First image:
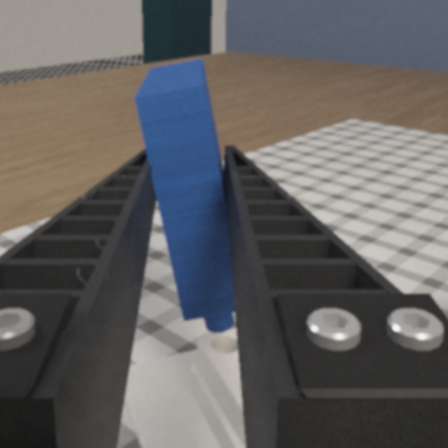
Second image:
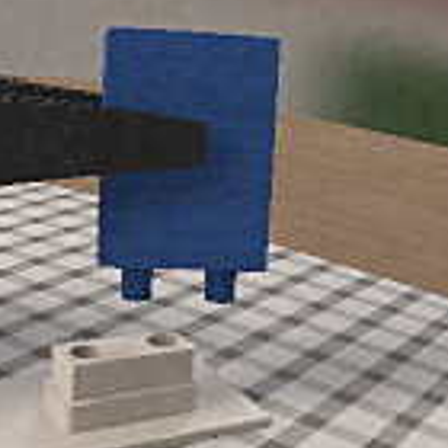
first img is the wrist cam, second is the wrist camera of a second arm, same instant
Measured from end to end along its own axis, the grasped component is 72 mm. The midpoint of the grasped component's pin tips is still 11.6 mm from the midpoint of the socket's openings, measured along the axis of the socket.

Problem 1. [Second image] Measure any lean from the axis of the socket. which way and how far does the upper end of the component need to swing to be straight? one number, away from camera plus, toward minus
-10°

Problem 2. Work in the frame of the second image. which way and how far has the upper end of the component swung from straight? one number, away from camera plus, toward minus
+10°

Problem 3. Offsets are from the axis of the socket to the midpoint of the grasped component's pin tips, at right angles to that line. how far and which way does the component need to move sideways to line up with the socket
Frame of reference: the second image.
13.4 mm left

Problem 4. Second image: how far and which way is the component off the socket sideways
13.4 mm right

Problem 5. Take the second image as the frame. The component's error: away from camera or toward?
Away from the camera.

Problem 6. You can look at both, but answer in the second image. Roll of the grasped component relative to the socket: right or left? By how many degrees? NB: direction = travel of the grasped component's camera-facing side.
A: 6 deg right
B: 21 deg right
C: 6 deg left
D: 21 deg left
D
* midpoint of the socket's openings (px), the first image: (241, 366)
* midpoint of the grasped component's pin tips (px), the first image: (219, 304)
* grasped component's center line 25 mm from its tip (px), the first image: (204, 230)
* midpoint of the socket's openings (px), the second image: (125, 346)
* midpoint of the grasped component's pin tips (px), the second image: (178, 300)
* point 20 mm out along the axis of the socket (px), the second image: (129, 276)
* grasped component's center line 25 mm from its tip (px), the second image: (182, 209)
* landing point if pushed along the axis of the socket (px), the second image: (174, 338)
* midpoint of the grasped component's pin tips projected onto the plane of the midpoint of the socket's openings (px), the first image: (218, 337)

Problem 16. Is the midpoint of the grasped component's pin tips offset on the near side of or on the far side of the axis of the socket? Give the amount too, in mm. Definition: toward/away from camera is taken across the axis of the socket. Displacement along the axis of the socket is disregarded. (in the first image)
14.0 mm to the far side

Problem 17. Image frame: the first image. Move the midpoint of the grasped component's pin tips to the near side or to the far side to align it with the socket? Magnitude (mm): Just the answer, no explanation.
14.0 mm to the near side
